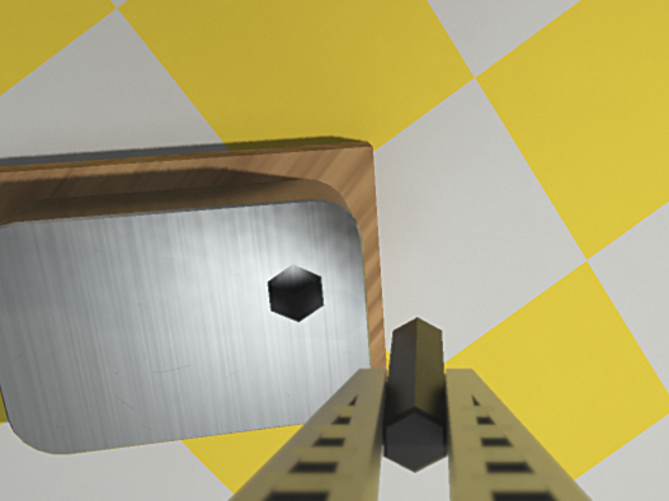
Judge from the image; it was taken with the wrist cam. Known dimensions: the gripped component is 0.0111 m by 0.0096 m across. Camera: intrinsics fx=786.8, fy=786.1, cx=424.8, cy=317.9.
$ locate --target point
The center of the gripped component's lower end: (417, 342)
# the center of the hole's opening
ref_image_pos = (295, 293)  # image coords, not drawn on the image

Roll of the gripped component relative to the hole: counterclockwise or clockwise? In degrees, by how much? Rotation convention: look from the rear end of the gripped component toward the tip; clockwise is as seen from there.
2° clockwise

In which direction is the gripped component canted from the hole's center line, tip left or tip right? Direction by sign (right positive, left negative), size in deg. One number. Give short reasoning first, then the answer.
Tip at (417, 342)
30 mm back along its center line: (415, 408)
If it were straight, that would be at (453, 410)
The difference has a component of 34.9 px left
At about 6.2 px/mm, that's 34.9 / 6.2 = 5.6 mm
Its rear end leans asin(5.6 / 30) = 11° that way, so its tip points right
=> 11

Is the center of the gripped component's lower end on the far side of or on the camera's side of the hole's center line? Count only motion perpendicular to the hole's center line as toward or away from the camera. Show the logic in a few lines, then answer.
Tip at (417, 342), hole at (295, 293)
Gap along the axis ≈ 13.4 mm
Pushed straight in, it lands at (405, 319)
Its miss has a component of 60.3 px away from the camera
Scale that way ≈ 4.52 px/mm
Offset = 60.3 / 4.52 = 13.3 mm
=> far side

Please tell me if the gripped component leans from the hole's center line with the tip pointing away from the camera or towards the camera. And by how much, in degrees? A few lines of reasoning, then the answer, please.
Tip at (417, 342)
30 mm back along its center line: (415, 408)
If it were straight, that would be at (453, 410)
The difference has a component of 12.5 px towards the camera
At about 5.45 px/mm, that's 12.5 / 5.45 = 2.3 mm
Its rear end leans asin(2.3 / 30) = 4° that way, so its tip points away from the camera
=> 4° away

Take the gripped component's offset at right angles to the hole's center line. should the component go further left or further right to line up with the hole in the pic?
further left

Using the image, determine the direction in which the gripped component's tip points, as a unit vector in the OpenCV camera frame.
[0.00, -0.33, 0.94]

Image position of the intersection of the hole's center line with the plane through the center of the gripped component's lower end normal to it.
(299, 315)
